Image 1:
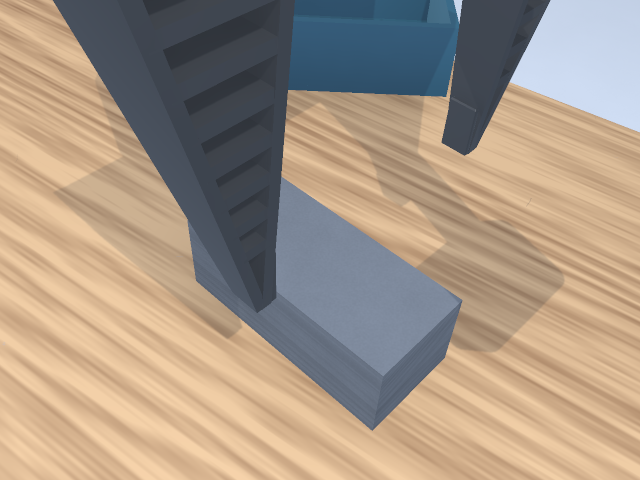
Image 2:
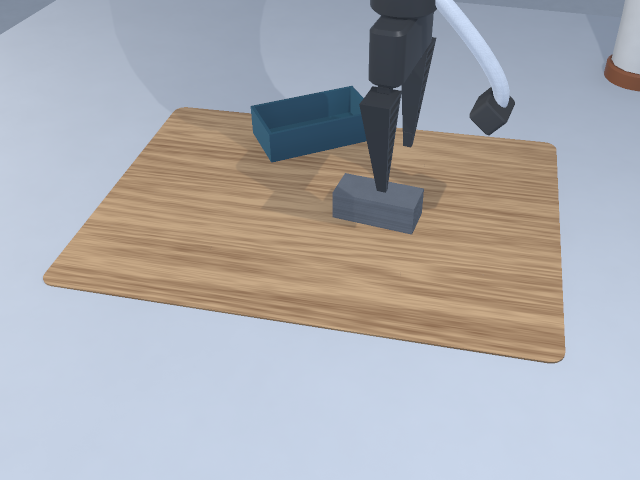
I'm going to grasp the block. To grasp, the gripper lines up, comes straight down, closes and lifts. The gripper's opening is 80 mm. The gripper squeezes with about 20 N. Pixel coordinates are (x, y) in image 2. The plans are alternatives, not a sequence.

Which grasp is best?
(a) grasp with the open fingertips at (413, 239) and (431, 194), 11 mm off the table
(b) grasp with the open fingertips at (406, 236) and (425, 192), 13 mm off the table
(b)
